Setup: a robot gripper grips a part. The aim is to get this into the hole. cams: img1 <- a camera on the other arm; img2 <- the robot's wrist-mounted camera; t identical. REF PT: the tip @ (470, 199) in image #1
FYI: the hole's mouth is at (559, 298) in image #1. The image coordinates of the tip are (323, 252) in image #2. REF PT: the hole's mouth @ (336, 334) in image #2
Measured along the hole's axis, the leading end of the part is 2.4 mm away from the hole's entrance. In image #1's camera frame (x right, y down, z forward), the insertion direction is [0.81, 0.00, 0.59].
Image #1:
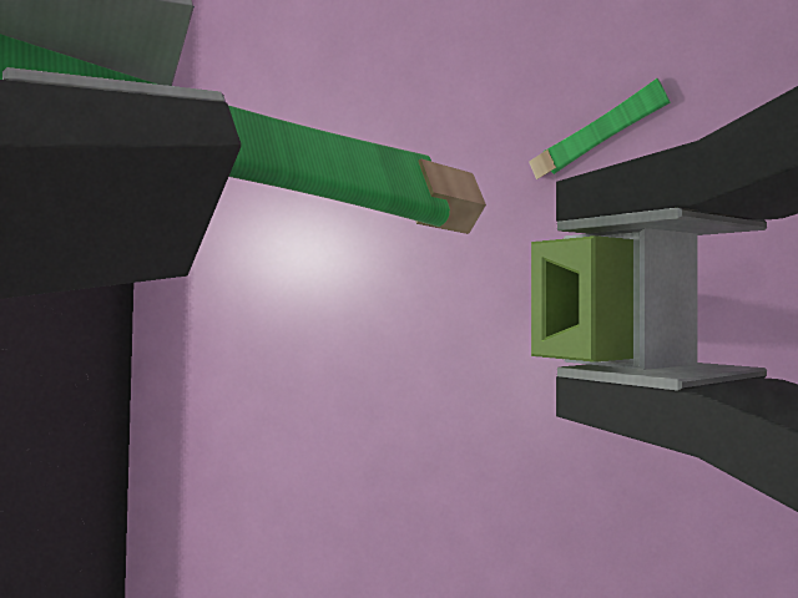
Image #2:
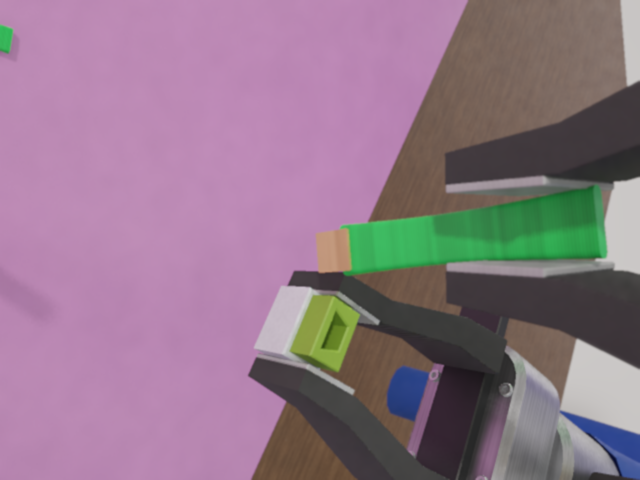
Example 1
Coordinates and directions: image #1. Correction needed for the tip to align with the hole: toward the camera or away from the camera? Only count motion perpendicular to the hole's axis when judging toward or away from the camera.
toward
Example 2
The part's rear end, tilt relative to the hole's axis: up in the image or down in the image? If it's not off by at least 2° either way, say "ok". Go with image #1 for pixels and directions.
up
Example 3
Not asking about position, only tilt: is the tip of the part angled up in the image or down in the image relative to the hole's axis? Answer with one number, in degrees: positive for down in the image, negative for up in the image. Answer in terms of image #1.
5
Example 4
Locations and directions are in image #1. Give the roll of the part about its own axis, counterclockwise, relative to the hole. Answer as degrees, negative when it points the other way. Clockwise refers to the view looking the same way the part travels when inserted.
32
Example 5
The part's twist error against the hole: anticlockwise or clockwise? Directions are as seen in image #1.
The twist error is anticlockwise.
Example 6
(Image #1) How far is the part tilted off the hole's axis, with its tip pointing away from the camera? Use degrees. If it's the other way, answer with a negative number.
1
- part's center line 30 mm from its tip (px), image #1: (308, 159)
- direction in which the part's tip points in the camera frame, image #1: [0.79, 0.09, 0.61]
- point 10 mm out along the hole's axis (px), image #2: (362, 338)
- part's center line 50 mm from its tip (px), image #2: (502, 232)
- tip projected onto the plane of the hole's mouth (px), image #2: (317, 252)
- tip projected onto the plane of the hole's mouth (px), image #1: (481, 200)
